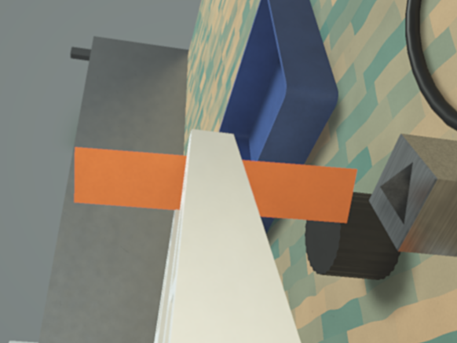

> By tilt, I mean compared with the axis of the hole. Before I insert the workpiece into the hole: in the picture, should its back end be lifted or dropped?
Lifted
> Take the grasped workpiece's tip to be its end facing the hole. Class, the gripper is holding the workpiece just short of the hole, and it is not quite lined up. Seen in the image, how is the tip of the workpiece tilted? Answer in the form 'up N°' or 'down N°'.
up 2°
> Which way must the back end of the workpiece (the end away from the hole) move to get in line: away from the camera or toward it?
Toward it
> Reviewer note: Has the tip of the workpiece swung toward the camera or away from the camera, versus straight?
The tip has swung 6° toward the camera.
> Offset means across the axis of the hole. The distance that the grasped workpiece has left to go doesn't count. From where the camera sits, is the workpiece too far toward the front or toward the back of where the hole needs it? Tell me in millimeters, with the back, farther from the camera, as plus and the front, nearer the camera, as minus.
+6.1 mm
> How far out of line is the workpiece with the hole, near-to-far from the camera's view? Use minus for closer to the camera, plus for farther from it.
+6.1 mm
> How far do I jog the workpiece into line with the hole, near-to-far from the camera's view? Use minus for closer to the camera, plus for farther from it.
-6.1 mm
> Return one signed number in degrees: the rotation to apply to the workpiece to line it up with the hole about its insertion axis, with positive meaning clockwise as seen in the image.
-15
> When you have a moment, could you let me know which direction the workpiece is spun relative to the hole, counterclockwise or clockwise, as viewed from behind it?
Clockwise
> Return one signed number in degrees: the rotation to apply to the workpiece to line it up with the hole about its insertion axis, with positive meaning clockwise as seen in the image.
-15
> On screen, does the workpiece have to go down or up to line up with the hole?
Up
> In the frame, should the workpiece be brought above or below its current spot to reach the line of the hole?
Above
